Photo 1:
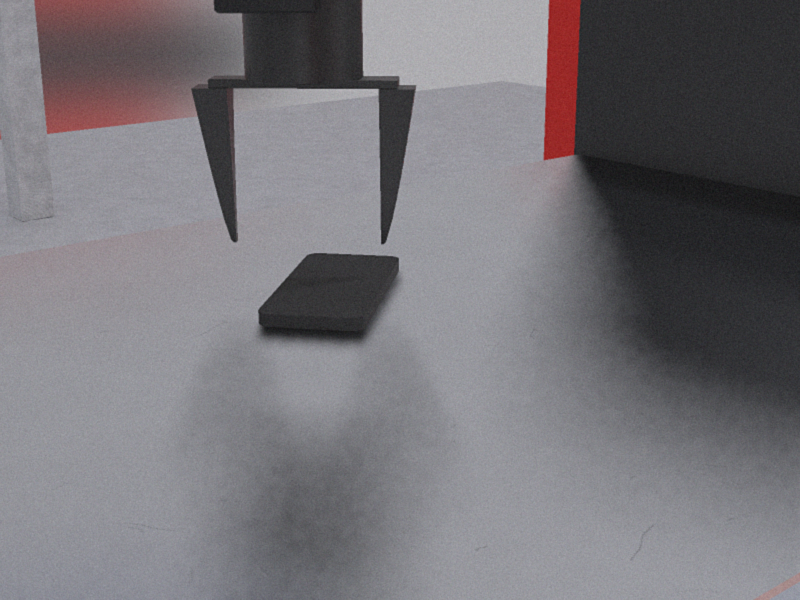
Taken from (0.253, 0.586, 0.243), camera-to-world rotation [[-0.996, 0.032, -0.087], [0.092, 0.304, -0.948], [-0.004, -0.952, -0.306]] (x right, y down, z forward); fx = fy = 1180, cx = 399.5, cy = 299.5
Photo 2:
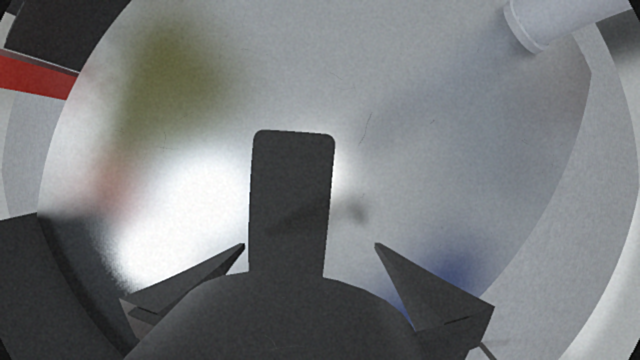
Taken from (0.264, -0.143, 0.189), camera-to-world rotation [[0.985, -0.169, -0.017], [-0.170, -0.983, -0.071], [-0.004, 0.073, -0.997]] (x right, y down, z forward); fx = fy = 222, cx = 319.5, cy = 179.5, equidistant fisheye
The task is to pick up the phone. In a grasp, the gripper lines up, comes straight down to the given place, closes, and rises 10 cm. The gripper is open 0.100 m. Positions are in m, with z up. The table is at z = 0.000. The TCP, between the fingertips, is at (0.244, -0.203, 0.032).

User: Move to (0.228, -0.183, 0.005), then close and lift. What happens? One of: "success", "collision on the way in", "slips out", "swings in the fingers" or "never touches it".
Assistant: success

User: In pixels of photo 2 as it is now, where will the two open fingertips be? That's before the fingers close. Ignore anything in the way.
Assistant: (233, 215) and (346, 215)
